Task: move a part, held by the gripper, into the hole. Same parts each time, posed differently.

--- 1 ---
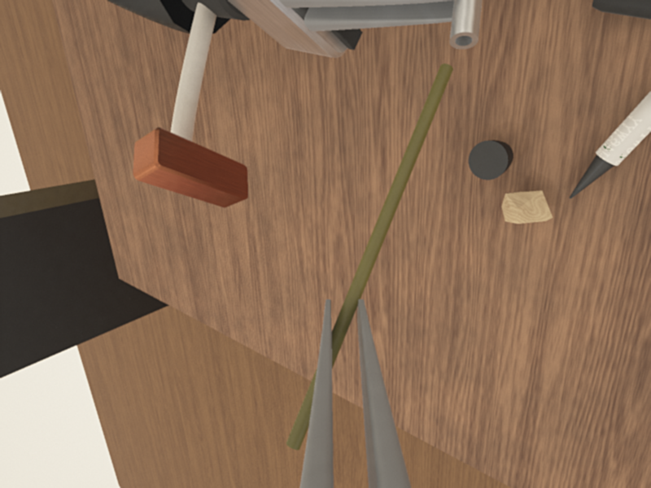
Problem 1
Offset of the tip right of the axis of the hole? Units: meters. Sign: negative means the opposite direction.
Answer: -0.0055

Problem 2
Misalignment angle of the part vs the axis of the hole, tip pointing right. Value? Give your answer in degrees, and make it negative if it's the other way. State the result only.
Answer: 14
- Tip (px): (446, 68)

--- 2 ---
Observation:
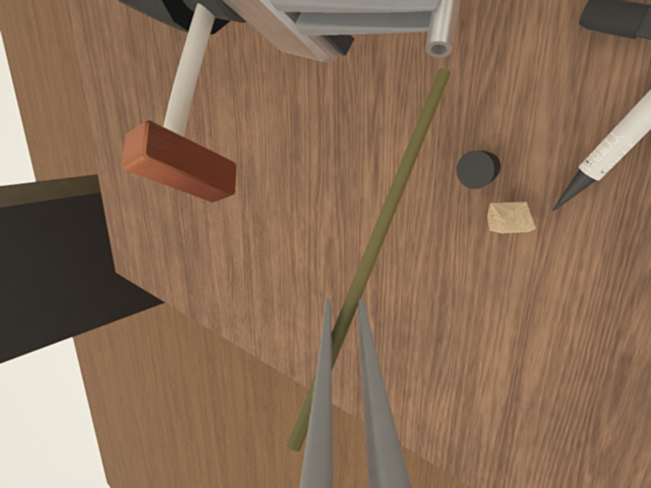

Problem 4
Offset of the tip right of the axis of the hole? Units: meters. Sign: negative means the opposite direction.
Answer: 0.0036

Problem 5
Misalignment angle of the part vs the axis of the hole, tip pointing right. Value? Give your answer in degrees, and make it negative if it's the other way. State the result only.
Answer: 12
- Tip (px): (444, 72)

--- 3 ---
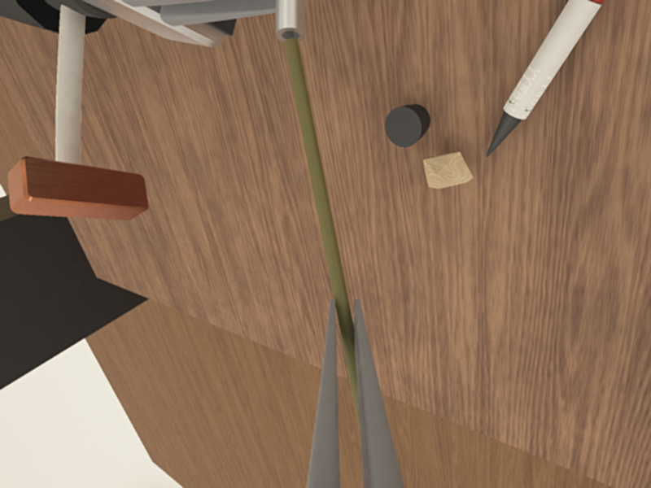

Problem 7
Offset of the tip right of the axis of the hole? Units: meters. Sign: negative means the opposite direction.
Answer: 0.0002

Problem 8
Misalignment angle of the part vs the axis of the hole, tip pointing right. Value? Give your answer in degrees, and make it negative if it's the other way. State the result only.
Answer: -11
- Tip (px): (291, 42)
